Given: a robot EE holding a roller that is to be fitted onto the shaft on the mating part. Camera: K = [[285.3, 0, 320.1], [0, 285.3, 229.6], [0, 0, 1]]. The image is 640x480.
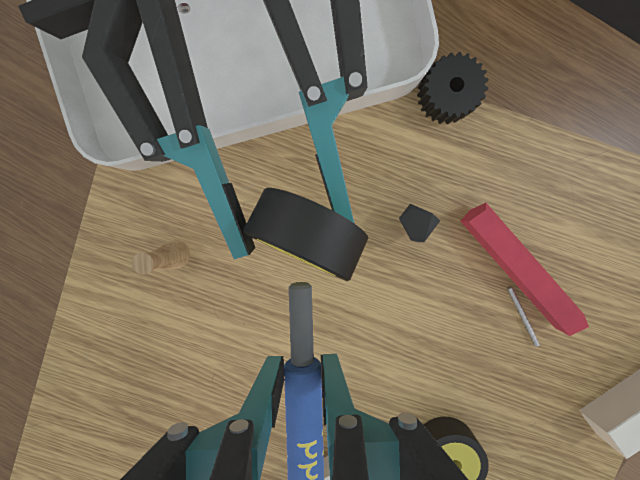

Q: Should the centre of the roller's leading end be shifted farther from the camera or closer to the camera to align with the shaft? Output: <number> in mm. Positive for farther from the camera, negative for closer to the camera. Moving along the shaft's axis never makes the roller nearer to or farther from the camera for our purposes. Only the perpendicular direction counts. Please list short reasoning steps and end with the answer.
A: Leading end at (296, 257), shaft at (300, 283)
Gap along the axis ≈ 11.2 mm
Pushed straight on, it lands at (296, 284)
Its miss has a component of 0.6 px closer to the camera
Scale that way ≈ 0.56 px/mm
Offset = 0.6 / 0.56 = 1.1 mm
=> 1.1
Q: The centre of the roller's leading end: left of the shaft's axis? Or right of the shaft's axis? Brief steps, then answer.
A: Leading end at (296, 257), shaft at (300, 283)
Gap along the axis ≈ 11.2 mm
Pushed straight on, it lands at (296, 284)
Its miss has a component of 3.2 px left
Scale that way ≈ 2.41 px/mm
Offset = 3.2 / 2.41 = 1.3 mm
=> left
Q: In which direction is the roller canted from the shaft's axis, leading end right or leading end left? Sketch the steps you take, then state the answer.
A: Leading end at (296, 257)
10 mm back along its center line: (306, 235)
If it were straight, that would be at (295, 233)
The difference has a component of 11.0 px right
At about 2.42 px/mm, that's 11.0 / 2.42 = 4.5 mm
Its back end leans asin(4.5 / 10) = 27° that way, so its leading end points left
=> left
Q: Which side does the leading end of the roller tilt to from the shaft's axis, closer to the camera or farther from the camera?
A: closer
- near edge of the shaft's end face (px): (300, 286)
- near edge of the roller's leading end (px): (300, 257)
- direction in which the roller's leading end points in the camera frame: [-0.42, 0.90, -0.15]
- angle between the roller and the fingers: 47°
